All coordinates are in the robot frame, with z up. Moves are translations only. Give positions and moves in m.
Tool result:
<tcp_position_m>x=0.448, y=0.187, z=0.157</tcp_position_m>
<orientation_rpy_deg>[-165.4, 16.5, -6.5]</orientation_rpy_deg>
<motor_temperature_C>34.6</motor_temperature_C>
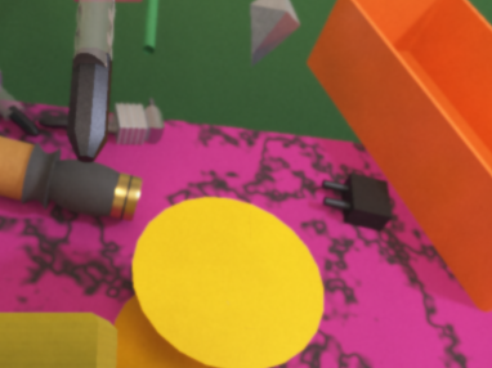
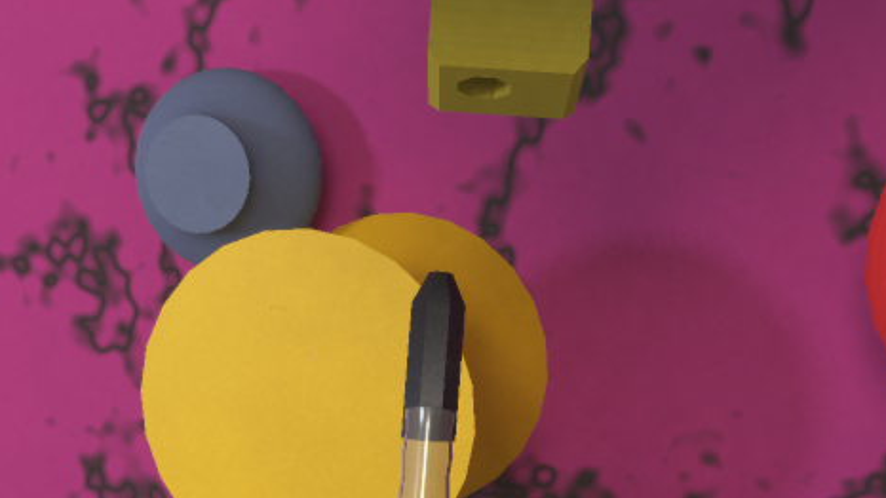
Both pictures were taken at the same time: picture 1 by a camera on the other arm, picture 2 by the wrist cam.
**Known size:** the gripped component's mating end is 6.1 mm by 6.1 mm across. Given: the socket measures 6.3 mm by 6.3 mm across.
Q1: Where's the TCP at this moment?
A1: x=0.448, y=0.187, z=0.157
